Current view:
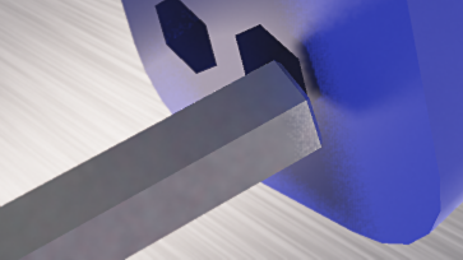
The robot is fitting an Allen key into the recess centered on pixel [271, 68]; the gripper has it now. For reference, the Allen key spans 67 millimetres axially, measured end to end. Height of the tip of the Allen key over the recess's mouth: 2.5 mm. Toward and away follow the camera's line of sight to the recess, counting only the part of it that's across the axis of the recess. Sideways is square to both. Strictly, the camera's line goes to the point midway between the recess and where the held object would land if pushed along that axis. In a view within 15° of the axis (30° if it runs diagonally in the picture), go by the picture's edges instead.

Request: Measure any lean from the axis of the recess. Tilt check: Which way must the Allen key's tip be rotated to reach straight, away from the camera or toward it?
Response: The tip must be rotated 12° away from the camera.
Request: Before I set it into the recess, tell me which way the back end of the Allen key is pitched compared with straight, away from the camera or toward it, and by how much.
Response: Away from the camera by 12°
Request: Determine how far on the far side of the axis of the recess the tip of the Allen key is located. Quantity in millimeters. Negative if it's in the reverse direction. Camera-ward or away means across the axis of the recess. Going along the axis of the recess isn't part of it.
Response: -3.7
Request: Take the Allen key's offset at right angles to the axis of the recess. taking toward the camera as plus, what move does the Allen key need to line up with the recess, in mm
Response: -3.7 mm
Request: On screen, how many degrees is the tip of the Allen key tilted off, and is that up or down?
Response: 7°, down
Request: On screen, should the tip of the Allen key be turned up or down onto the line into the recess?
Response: up
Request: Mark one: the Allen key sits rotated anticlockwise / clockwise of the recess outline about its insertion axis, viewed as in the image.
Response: anticlockwise
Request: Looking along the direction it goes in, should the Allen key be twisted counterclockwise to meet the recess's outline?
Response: No.
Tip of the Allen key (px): (294, 103)
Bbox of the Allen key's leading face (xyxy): [269, 64, 320, 141]
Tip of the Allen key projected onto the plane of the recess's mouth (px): (312, 89)
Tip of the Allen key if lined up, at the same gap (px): (253, 81)
